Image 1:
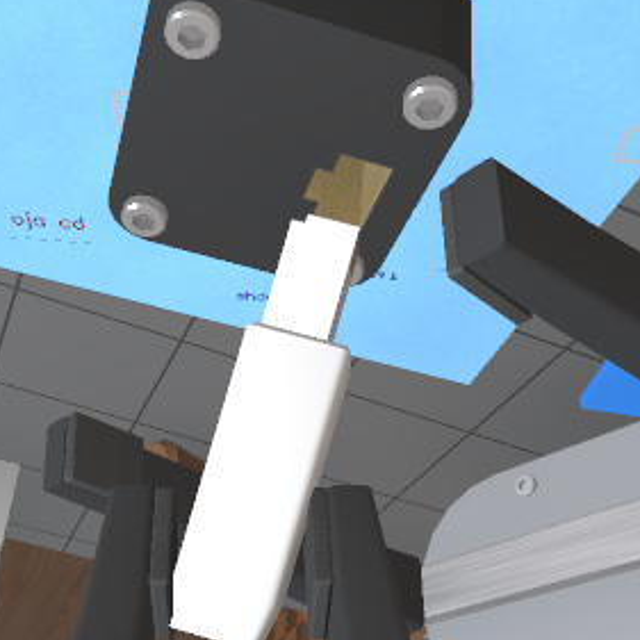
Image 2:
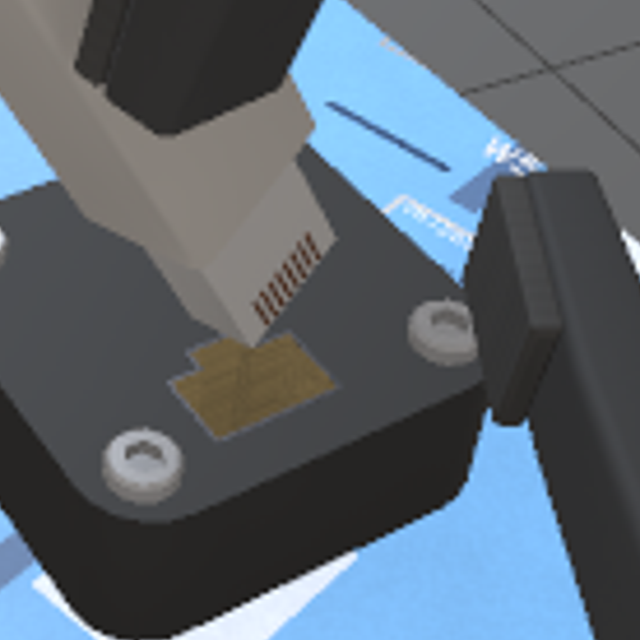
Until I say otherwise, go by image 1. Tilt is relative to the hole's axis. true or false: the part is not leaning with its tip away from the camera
true

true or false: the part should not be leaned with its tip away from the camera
false

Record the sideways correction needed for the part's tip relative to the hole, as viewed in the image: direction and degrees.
Left, 12.0°

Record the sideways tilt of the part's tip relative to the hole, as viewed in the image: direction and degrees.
Right, 12.0°

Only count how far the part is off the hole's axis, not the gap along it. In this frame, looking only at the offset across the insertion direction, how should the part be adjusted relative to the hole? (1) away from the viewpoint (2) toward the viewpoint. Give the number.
1

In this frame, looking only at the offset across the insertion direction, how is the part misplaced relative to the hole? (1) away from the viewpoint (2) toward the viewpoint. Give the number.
2

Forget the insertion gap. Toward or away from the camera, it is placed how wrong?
Too much toward the camera

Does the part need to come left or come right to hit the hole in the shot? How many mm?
Right, 2 mm

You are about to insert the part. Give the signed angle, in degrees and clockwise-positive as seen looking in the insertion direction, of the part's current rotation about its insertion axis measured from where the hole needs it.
-15.8°

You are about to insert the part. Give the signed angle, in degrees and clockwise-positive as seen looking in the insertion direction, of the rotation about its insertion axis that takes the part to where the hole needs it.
+15.8°

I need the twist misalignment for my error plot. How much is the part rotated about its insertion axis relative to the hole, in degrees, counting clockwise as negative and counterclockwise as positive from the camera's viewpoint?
15.8°
